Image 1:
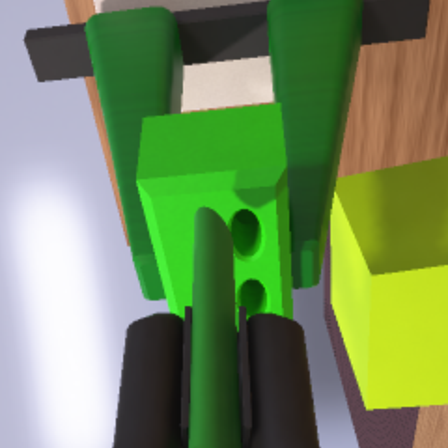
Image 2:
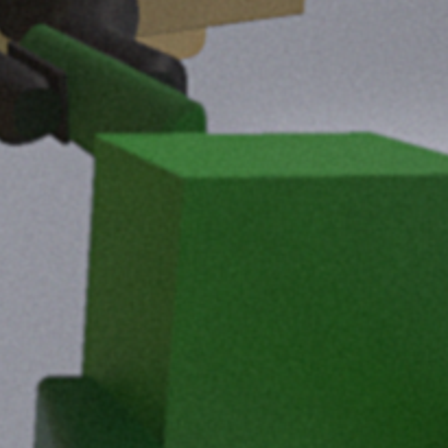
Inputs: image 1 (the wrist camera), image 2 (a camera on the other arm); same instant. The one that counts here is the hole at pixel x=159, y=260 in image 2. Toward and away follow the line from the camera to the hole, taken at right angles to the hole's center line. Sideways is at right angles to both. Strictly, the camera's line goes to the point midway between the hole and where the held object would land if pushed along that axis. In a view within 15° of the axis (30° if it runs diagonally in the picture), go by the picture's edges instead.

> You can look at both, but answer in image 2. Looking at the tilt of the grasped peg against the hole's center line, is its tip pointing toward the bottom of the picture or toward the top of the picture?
Down
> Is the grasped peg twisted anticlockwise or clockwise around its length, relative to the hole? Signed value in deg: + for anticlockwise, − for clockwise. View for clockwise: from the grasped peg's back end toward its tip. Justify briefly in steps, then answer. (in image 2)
Across its tip, its midline runs from (163, 198) to (196, 110)
Matched to the hole, that would run from (174, 199) to (185, 109)
So it's rolled about 15° anticlockwise
So: +15
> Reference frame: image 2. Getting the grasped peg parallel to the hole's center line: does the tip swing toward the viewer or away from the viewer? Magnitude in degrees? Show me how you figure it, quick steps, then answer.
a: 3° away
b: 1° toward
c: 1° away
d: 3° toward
Tip at (179, 154)
20 mm back along its center line: (90, 100)
If it were straight, that would be at (92, 116)
The difference has a component of 10.6 px toward the viewer
At about 9.51 px/mm, that's 10.6 / 9.51 = 1.1 mm
Its back end leans asin(1.1 / 20) = 3° that way, so its tip points away from the viewer
So: d
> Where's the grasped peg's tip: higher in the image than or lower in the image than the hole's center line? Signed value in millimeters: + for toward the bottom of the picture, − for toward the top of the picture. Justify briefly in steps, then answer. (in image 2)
Tip at (179, 154), hole at (159, 260)
Gap along the axis ≈ 6.6 mm
Pushed straight in, it lands at (216, 170)
Its miss has a component of 106.3 px toward the top of the picture
Scale that way ≈ 12.69 px/mm
Offset = 106.3 / 12.69 = 8.4 mm
So: -8.4
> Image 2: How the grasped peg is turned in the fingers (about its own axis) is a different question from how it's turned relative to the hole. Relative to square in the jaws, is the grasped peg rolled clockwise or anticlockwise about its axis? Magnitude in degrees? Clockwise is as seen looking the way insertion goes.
Anticlockwise, 22°
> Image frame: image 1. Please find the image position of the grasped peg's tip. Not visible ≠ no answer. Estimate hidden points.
(214, 231)
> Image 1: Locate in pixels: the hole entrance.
(246, 236)
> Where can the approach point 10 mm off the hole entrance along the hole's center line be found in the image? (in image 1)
(248, 284)
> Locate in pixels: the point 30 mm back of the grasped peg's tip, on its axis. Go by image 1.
(215, 402)
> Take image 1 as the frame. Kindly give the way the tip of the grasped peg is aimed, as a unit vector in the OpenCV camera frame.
[0.00, -0.73, 0.68]
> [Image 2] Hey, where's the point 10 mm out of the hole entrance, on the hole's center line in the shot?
(112, 229)
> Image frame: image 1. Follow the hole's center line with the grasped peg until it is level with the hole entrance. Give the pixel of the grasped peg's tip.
(214, 200)
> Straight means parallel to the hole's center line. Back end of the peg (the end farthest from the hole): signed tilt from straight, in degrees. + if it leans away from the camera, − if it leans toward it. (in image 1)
-5°
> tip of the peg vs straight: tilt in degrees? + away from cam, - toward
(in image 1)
+5°
